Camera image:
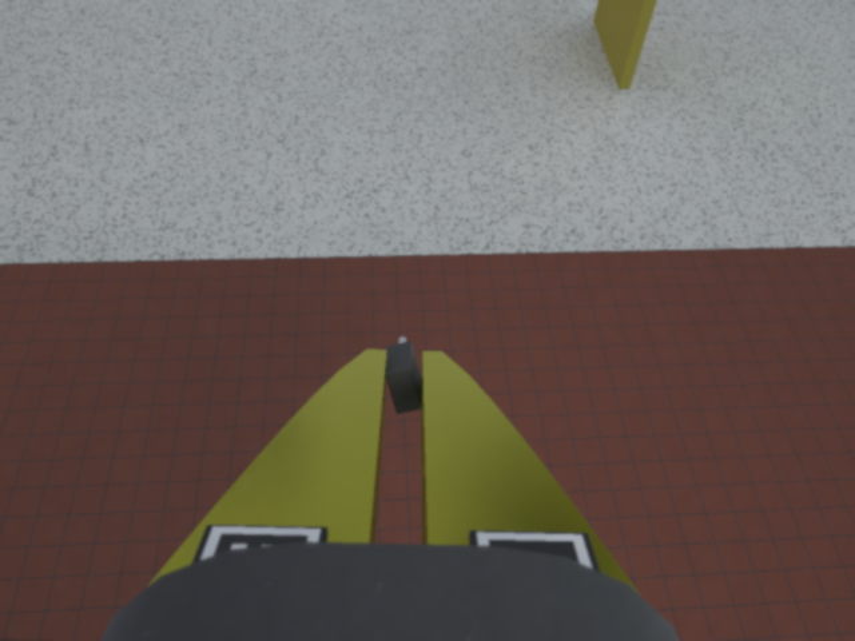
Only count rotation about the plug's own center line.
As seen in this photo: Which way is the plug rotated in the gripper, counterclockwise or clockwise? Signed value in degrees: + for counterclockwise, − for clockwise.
16
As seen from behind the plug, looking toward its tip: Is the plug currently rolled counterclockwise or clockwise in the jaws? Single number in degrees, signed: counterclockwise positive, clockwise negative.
16
